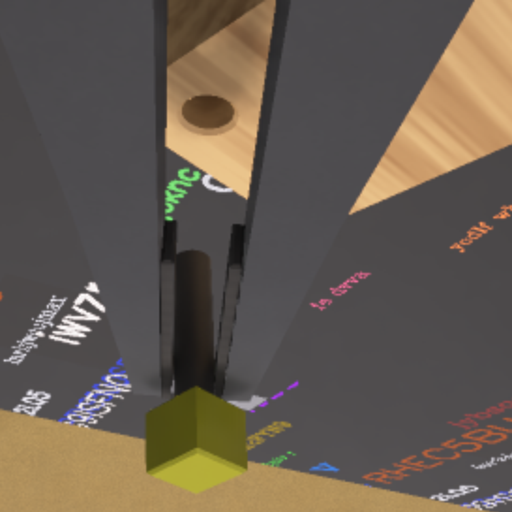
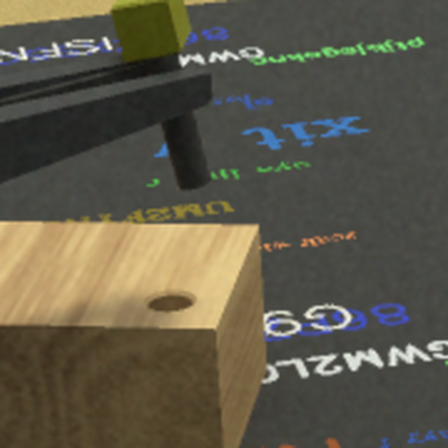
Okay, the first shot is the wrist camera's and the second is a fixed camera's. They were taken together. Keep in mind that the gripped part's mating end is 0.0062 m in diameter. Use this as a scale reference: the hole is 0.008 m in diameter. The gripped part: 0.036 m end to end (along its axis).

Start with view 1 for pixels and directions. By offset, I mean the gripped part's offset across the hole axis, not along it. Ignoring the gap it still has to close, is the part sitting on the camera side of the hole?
No
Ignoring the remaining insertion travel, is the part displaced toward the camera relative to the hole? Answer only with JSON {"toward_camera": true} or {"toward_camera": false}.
{"toward_camera": false}
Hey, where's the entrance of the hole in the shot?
[207, 116]
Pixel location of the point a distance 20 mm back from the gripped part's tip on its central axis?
[194, 376]
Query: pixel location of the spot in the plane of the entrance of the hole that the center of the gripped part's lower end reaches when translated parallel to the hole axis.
[200, 140]
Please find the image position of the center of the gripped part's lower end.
[191, 262]
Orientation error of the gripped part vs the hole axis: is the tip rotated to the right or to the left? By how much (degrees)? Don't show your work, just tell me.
5 degrees left
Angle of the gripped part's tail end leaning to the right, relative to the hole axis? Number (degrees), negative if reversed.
5
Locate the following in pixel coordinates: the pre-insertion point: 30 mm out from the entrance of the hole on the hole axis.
[193, 299]
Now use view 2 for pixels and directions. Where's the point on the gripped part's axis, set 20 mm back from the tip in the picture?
[166, 77]
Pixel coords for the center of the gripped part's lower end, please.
[194, 182]
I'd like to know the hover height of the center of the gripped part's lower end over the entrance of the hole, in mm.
21.0
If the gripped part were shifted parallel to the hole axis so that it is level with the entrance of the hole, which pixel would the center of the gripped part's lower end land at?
[201, 293]
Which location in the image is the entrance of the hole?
[170, 300]
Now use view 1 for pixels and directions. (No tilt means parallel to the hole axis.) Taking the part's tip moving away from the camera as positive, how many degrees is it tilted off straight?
9°
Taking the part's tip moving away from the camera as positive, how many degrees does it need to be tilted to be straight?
-9°
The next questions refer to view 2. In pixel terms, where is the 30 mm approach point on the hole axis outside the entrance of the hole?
[159, 141]
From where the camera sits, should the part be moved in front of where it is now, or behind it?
in front
